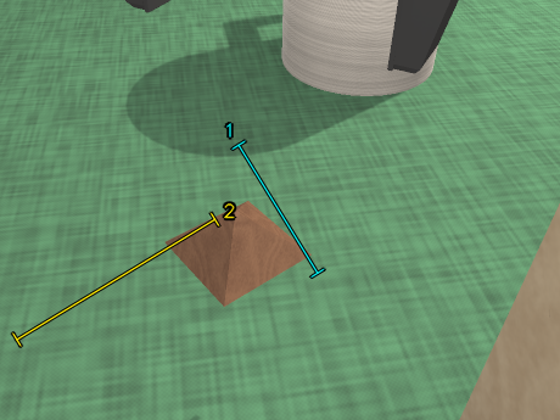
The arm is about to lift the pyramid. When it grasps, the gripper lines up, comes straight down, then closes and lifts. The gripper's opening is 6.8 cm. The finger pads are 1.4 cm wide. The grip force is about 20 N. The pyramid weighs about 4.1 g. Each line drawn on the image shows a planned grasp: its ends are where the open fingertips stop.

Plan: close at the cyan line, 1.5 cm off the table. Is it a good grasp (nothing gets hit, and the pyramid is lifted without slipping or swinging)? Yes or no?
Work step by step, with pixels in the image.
Open fingertips: (238, 145) and (317, 273)
Way in: clear.
Between the pads: nothing. They close 0.3 cm short of it.
Answer: No
